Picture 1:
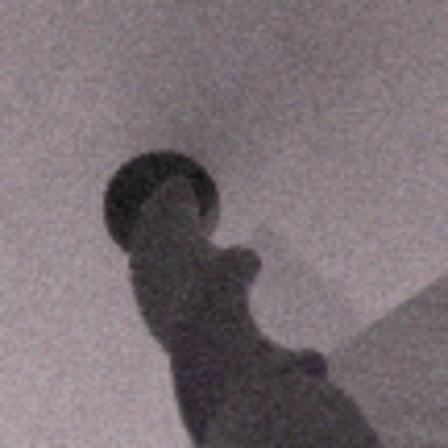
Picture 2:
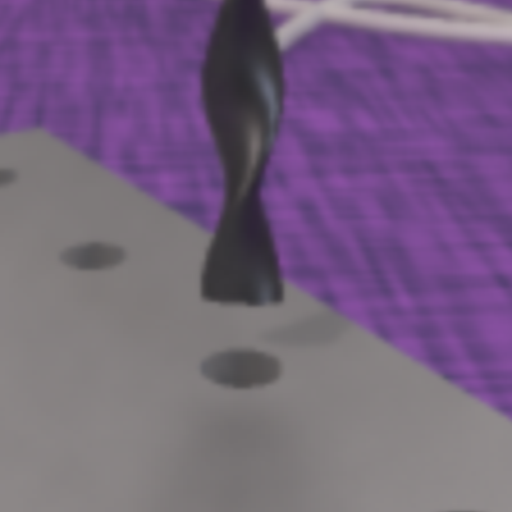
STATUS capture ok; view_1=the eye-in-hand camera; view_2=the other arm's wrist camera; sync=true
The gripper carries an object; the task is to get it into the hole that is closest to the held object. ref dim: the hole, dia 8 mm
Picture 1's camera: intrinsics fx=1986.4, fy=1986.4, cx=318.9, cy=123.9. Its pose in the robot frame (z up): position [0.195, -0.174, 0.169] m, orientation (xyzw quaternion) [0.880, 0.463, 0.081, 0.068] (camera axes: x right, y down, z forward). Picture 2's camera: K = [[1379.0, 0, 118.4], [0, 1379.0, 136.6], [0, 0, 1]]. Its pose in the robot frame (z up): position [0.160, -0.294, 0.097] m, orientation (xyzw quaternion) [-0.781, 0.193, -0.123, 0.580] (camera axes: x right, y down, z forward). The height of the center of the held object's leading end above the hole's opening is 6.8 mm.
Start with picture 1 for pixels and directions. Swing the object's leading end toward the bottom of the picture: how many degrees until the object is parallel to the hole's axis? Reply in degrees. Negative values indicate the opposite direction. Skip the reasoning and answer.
0

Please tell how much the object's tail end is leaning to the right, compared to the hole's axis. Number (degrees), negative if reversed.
7

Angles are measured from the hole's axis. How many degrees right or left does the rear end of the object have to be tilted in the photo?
7° left.
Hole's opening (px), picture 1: [161, 208]
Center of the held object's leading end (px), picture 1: [172, 232]
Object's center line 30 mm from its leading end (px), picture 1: [249, 380]
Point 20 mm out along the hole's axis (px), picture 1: [162, 288]
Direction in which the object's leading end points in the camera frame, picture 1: [-0.20, -0.20, 0.96]
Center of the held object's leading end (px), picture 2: [241, 299]
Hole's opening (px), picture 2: [241, 368]
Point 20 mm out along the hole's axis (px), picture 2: [240, 169]
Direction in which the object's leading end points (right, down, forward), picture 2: [0.01, 0.98, 0.18]
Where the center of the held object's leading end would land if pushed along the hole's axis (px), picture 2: [241, 364]
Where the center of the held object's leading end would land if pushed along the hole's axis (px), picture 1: [171, 207]

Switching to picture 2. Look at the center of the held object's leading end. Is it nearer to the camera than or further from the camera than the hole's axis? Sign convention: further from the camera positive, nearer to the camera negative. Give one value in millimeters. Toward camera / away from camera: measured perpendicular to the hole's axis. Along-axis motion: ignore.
0.7

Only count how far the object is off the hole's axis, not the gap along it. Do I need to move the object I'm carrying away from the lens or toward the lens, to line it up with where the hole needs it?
I need to move it toward the lens.
